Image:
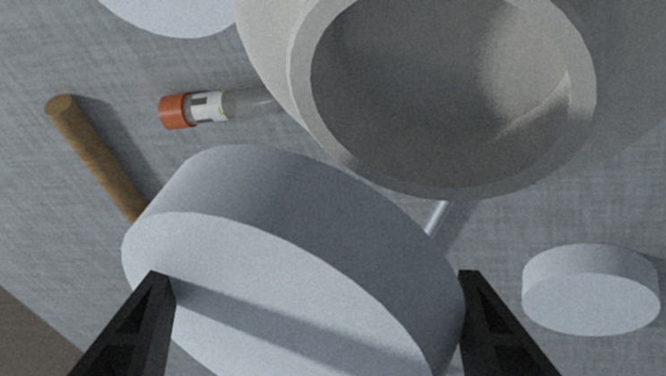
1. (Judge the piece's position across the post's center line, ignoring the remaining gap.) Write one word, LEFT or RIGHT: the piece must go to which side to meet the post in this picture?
RIGHT
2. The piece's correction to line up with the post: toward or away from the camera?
Toward
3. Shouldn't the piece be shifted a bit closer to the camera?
Yes
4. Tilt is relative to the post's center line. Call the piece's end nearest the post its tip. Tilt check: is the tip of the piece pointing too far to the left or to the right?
right
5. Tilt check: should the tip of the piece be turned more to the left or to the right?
left
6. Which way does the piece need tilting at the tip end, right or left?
Left
